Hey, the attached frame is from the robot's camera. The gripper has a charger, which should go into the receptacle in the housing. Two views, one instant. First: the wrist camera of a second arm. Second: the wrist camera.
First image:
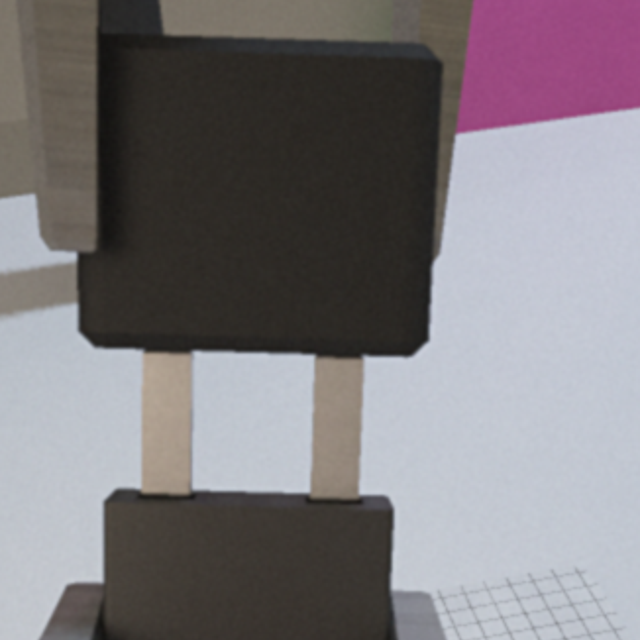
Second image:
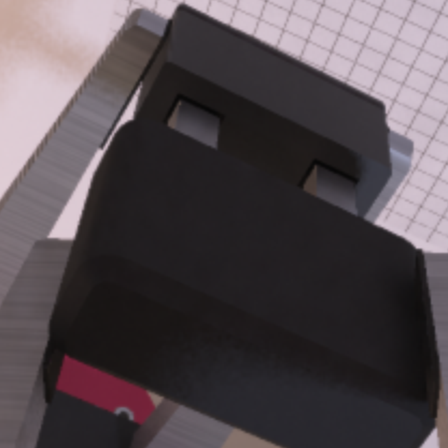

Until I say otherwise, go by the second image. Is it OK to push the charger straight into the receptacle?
Yes. It's lined up and straight, so guide it straight in.
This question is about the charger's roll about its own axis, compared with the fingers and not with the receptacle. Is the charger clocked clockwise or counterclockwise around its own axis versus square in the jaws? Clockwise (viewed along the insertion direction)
clockwise
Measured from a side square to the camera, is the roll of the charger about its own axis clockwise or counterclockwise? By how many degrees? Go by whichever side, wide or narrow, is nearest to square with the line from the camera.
clockwise, 24.0°
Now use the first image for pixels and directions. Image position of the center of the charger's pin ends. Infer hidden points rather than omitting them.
(250, 497)
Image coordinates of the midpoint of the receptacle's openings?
(250, 498)
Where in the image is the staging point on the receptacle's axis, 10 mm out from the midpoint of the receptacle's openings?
(252, 422)
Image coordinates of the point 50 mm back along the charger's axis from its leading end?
(259, 96)
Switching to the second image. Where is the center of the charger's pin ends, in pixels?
(262, 150)
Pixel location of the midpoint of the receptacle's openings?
(262, 151)
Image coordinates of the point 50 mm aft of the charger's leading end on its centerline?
(248, 354)
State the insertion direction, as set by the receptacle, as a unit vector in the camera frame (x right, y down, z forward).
[0.02, -0.49, 0.87]
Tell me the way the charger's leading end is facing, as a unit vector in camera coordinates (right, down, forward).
[0.02, -0.49, 0.87]
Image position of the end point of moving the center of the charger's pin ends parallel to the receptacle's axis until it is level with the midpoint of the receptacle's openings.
(262, 150)
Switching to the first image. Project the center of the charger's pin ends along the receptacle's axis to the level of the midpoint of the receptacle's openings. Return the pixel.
(250, 498)
